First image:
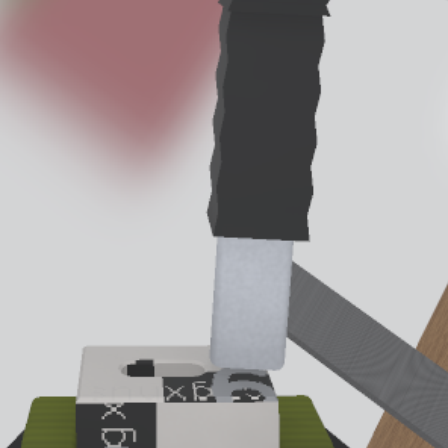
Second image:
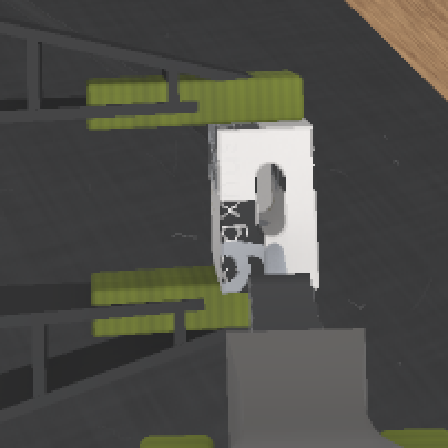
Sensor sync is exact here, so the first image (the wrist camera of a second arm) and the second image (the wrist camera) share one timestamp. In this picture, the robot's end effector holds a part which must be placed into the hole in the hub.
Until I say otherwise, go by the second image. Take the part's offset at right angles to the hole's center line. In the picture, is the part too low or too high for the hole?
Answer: It's too low in the picture.
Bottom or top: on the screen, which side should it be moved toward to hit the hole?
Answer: top
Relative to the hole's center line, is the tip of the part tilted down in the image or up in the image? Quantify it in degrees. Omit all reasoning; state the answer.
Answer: 4° up
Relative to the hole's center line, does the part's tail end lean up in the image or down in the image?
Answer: down
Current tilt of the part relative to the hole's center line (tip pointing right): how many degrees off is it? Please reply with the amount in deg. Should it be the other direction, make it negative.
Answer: +4
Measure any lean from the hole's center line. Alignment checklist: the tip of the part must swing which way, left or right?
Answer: left
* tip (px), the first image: (246, 363)
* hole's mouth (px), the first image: (162, 368)
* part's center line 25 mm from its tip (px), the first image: (258, 195)
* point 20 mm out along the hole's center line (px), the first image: (161, 230)
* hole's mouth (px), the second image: (271, 200)
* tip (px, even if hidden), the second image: (274, 274)
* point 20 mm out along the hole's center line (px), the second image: (285, 225)
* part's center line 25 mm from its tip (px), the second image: (282, 328)
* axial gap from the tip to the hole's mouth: 0.5 mm
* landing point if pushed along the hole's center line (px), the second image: (274, 273)
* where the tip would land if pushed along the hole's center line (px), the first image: (246, 366)
